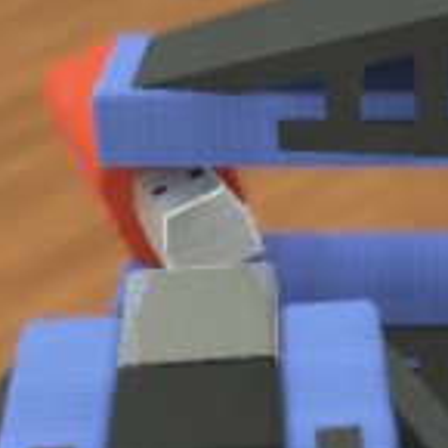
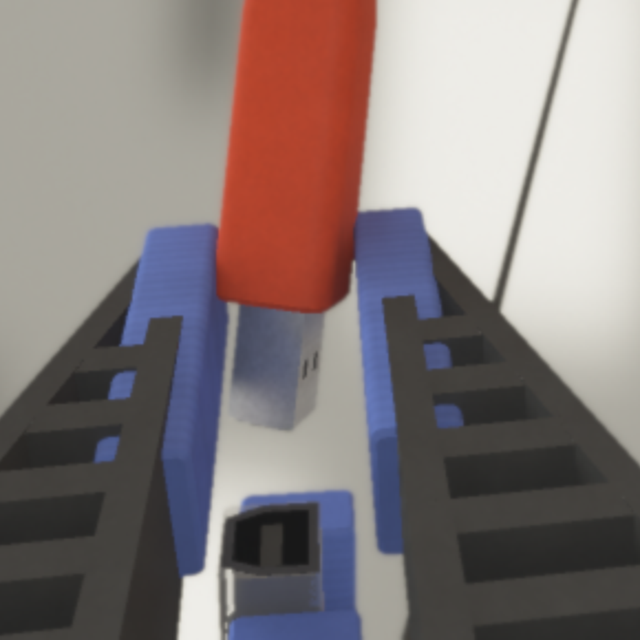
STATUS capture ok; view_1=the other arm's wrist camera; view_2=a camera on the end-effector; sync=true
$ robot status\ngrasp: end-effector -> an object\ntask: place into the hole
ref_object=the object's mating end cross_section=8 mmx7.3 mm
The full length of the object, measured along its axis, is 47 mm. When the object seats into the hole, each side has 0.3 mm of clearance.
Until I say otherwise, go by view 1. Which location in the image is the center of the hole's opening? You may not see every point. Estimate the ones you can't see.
[205, 325]

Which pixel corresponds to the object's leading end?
[208, 238]

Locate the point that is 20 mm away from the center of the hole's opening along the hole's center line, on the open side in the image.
[209, 206]

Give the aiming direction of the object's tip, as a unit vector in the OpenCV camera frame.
[0.38, 0.20, -0.90]

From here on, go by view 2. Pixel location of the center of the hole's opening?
[271, 538]

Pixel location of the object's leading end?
[270, 416]

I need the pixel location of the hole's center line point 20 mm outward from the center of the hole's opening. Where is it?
[266, 368]

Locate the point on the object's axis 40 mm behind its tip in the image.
[310, 27]

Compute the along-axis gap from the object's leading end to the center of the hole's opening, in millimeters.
15 mm

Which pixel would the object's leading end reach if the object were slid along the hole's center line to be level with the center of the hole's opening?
[273, 538]

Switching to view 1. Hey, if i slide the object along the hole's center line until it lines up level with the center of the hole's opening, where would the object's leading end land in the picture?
[205, 328]

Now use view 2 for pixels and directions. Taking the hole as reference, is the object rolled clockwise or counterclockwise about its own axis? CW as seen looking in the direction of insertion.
clockwise

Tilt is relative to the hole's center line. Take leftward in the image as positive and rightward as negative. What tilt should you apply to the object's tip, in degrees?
-8°

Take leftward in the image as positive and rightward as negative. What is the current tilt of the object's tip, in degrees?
8°

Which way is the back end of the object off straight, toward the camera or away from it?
Away from the camera, by 16°.

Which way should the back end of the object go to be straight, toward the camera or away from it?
Toward the camera, by 16°.

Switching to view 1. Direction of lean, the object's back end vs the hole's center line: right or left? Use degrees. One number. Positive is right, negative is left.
-16

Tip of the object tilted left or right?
Right
